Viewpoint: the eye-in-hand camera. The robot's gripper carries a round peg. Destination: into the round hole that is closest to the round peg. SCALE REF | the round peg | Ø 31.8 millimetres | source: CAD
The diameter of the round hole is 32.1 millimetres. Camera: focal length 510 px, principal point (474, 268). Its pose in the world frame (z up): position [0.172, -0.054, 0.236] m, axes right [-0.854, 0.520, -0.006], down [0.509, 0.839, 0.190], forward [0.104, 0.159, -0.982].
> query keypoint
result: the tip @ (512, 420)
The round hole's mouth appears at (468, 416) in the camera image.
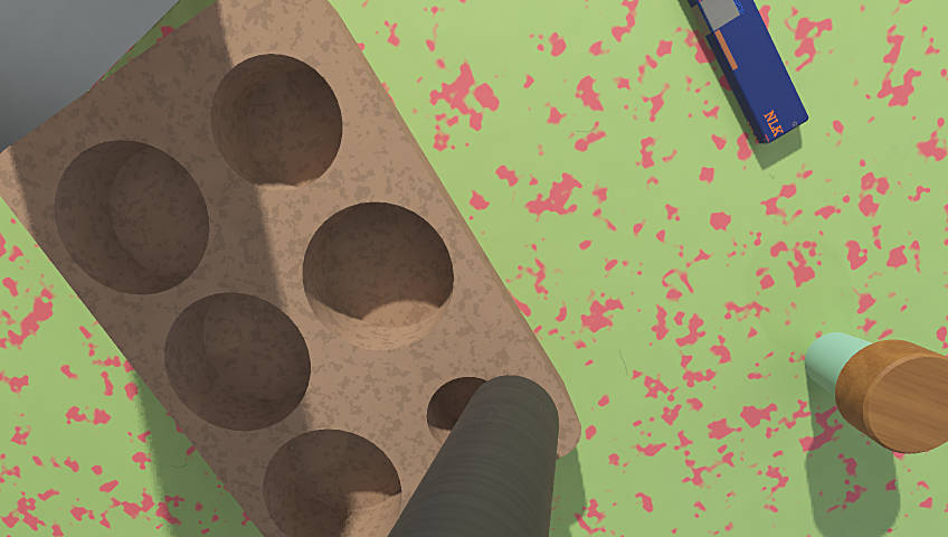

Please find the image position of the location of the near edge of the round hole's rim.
(466, 376)
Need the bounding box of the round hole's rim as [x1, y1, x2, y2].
[426, 377, 510, 454]
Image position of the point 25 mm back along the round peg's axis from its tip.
(501, 452)
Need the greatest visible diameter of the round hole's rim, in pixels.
84
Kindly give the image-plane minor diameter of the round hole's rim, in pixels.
78
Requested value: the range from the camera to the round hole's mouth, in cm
20.1 cm
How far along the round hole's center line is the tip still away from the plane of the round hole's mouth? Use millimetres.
17.7 mm
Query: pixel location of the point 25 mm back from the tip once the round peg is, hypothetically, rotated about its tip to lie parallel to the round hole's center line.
(518, 461)
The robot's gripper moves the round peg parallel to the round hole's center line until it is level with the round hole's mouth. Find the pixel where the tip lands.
(509, 397)
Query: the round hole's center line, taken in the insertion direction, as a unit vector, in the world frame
[0.00, 0.00, -1.00]
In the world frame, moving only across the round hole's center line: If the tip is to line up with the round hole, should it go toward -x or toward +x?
+x
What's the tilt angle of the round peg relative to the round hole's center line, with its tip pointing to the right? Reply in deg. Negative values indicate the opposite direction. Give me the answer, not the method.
11
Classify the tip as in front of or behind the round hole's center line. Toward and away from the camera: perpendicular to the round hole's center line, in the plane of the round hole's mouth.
In front
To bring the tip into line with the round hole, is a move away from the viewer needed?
Yes
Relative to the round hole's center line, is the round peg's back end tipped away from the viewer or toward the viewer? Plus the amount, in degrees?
6° toward
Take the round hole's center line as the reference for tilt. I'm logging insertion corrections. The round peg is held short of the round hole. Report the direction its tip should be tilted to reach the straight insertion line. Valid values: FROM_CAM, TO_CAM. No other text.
TO_CAM
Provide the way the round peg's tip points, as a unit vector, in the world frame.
[-0.12, 0.18, -0.98]
